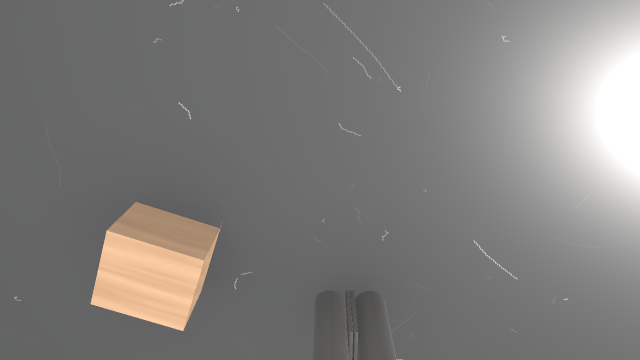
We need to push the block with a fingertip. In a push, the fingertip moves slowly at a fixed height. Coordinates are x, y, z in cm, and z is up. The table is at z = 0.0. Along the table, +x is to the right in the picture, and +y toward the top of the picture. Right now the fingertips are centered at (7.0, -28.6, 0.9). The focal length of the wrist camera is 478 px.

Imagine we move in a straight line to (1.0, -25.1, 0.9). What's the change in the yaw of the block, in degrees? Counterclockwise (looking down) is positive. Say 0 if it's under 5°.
38
